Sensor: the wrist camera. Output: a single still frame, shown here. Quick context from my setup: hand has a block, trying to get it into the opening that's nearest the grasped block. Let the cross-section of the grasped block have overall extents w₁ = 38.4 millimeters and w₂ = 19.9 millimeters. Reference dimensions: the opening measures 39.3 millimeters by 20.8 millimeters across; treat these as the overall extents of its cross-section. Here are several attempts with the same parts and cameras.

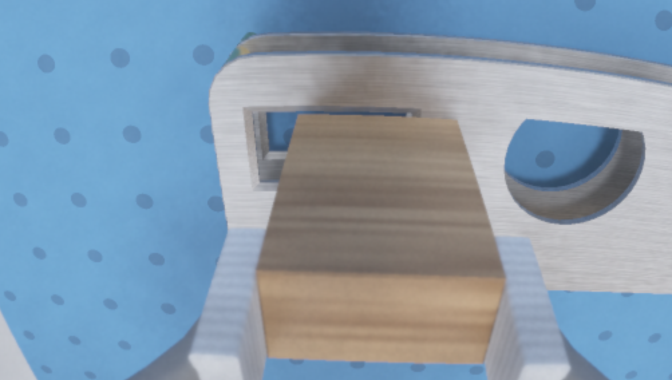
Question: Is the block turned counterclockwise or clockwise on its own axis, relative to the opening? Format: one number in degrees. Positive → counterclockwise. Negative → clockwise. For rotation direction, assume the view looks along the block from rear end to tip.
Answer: 0

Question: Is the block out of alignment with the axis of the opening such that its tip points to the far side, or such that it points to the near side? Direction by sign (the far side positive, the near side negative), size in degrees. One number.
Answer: 2

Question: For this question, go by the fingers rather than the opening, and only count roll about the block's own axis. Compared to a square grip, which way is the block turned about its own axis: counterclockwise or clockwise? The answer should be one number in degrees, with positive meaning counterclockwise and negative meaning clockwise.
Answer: 0
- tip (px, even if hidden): (376, 151)

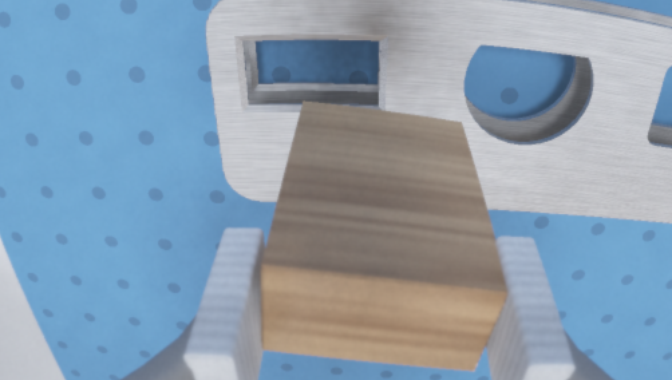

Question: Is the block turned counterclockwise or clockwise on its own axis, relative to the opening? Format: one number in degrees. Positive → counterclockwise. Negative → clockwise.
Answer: -6

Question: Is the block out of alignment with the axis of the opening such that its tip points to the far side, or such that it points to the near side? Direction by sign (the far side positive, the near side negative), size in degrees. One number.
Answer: 0

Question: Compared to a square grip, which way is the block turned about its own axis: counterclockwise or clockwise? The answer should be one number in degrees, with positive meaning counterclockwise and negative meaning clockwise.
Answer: -6
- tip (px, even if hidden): (377, 145)

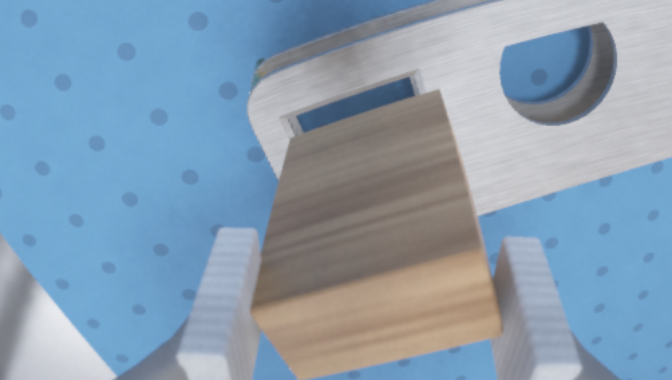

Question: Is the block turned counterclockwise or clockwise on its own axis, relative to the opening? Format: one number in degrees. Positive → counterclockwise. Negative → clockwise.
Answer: 3

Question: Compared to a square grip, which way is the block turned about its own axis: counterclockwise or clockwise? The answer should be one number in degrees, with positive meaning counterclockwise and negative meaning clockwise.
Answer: 22
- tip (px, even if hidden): (377, 146)

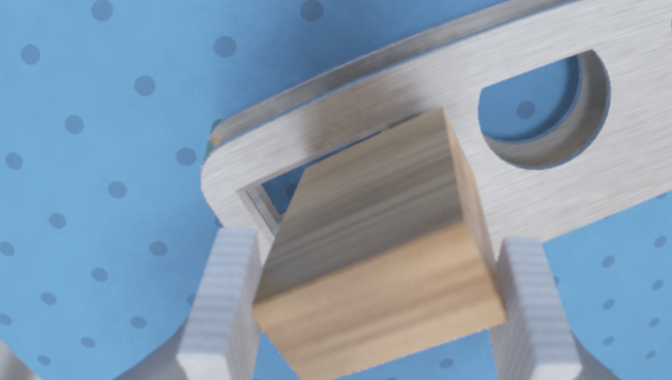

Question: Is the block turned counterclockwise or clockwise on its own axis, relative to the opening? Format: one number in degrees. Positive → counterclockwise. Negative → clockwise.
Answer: 5

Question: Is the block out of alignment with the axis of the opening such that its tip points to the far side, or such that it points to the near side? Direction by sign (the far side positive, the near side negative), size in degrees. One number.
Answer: 8

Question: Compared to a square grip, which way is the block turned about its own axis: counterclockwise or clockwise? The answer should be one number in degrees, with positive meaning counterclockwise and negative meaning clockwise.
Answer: 29
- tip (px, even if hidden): (389, 170)

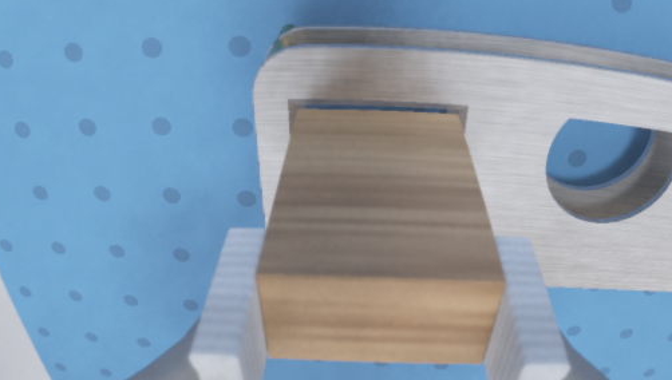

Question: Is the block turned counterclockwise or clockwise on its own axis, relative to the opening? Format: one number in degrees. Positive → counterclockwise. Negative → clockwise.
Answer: 0

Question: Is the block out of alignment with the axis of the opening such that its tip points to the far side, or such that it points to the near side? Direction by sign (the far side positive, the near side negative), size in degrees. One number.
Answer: 0

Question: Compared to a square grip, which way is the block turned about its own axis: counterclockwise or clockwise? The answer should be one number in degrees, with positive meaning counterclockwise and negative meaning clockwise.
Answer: 0
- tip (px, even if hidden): (376, 146)

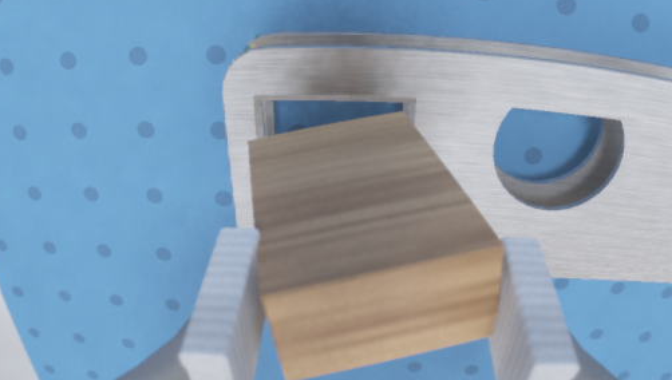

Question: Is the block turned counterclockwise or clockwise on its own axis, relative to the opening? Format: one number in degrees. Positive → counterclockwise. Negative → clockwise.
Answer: 8

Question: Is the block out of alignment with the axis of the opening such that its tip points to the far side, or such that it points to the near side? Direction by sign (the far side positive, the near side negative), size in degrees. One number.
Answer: 2

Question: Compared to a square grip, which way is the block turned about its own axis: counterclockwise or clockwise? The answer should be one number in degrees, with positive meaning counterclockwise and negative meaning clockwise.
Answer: 8
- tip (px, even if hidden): (331, 160)

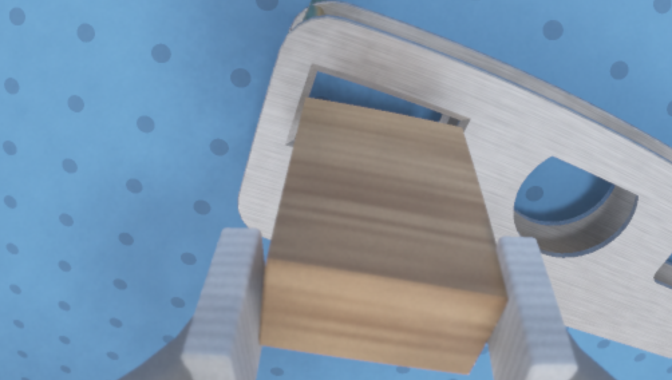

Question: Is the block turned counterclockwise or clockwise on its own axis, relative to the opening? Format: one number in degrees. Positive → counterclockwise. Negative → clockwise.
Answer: 9

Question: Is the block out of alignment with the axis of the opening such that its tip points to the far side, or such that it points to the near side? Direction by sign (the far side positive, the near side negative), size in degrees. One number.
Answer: 0

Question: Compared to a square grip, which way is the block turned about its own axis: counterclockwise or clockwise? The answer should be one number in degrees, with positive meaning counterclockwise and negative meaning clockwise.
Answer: -10
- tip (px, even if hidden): (376, 146)

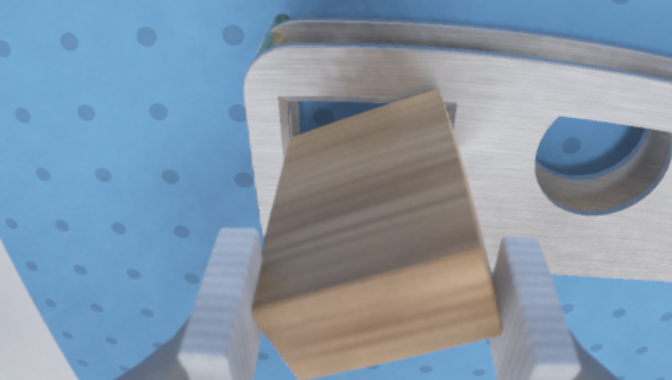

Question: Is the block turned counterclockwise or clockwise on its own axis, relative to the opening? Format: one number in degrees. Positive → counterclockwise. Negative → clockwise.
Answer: 22

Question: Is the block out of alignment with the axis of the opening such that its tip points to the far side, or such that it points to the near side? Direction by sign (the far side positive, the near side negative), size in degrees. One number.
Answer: 5

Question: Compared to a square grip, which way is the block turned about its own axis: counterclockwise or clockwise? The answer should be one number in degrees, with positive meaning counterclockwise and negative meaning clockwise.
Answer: 22
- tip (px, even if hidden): (376, 146)
